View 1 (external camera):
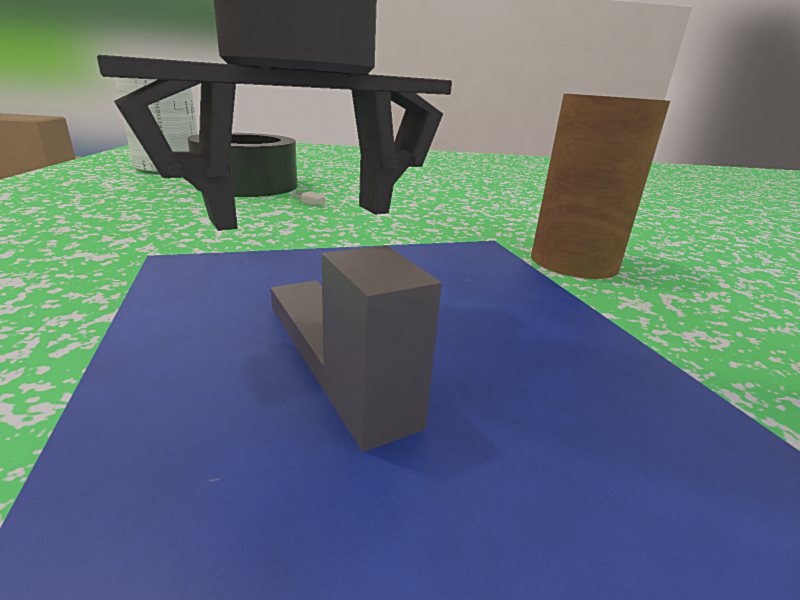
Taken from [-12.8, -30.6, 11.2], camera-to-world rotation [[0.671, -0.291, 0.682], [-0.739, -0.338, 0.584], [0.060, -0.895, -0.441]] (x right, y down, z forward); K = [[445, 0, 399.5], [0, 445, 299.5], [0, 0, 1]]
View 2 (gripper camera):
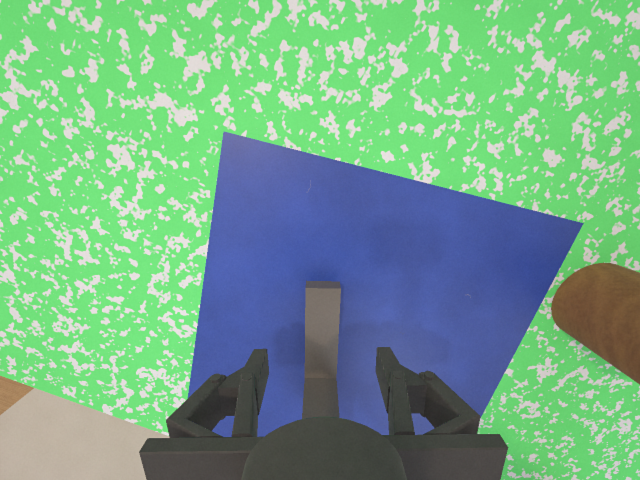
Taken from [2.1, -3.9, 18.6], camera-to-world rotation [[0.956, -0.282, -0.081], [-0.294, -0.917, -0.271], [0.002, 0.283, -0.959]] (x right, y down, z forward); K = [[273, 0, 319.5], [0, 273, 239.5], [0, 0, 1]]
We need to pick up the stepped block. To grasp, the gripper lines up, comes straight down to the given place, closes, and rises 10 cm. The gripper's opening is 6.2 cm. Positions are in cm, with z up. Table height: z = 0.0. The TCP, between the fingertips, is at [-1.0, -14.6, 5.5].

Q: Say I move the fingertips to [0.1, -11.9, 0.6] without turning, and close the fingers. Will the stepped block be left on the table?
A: No

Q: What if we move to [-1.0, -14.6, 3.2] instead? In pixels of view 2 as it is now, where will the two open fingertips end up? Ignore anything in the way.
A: [274, 335] and [368, 334]

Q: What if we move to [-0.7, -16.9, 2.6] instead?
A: [290, 358] and [379, 357]

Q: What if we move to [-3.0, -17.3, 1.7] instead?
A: [264, 361] and [348, 360]

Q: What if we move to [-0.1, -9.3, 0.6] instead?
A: [265, 247] and [355, 246]

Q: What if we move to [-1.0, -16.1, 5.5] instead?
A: [276, 382] and [381, 380]

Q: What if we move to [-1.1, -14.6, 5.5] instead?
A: [266, 361] and [374, 360]

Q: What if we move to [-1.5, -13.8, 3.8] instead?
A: [260, 334] and [359, 333]
